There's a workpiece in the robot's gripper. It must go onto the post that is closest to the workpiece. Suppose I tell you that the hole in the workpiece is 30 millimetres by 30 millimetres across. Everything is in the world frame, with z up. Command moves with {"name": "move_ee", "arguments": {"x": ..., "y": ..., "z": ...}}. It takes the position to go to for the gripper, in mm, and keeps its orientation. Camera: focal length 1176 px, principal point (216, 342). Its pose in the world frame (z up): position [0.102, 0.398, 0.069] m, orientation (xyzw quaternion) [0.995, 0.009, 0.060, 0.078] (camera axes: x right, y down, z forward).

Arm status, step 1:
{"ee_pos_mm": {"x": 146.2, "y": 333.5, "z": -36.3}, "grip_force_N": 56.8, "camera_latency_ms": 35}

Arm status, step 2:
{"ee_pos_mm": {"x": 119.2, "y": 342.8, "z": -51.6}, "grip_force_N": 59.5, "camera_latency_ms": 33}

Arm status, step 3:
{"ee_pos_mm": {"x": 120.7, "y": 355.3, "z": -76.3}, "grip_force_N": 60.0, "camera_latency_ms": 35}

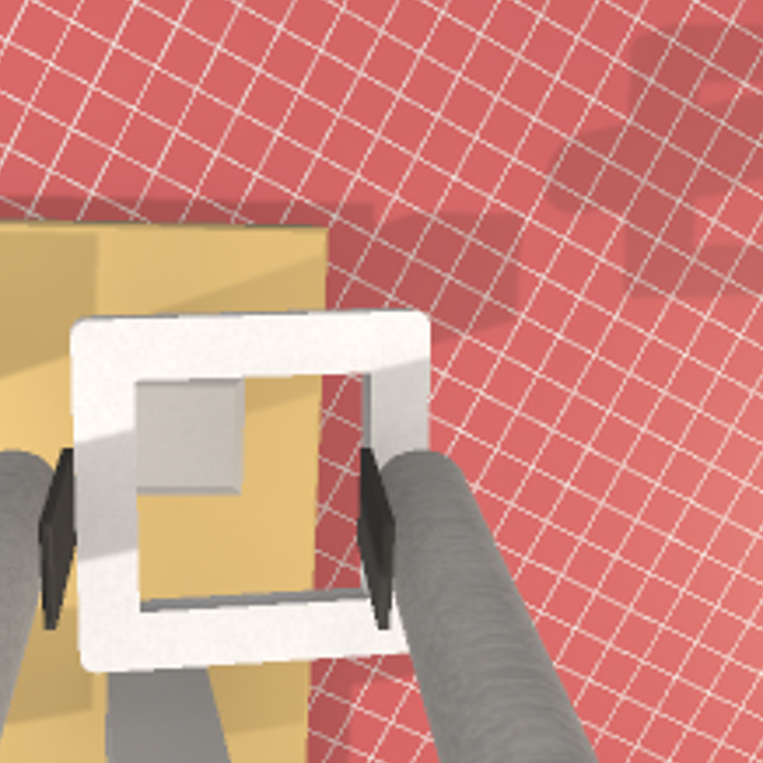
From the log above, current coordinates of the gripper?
{"x": 120.7, "y": 355.3, "z": -76.3}

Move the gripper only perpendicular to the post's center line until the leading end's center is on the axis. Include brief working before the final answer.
Now at {"x": 120.7, "y": 355.3, "z": -76.3}
Move by {"x": -5.1, "y": -3.4, "z": 0.0}
x: 120.7 - 5.1 = 115.6
y: 355.3 - 3.4 = 351.9
z: -76.3 + 0.0 = -76.3
So: {"name": "move_ee", "arguments": {"x": 115.6, "y": 351.9, "z": -76.3}}
